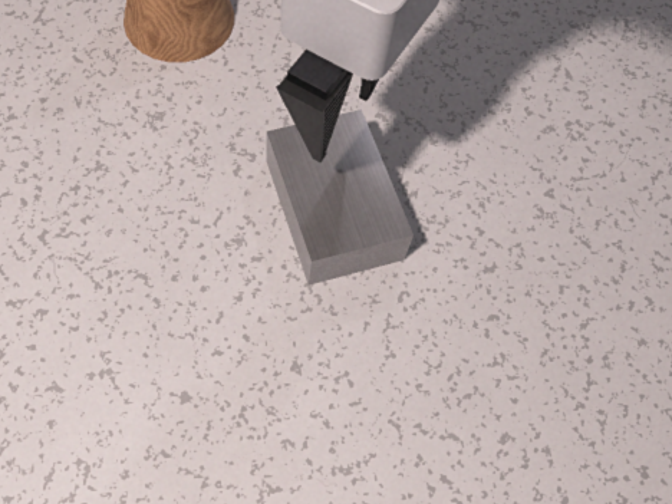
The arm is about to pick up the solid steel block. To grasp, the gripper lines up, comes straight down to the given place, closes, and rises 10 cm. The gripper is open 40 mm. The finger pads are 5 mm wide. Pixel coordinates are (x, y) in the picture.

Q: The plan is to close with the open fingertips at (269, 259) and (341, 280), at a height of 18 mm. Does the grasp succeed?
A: No.
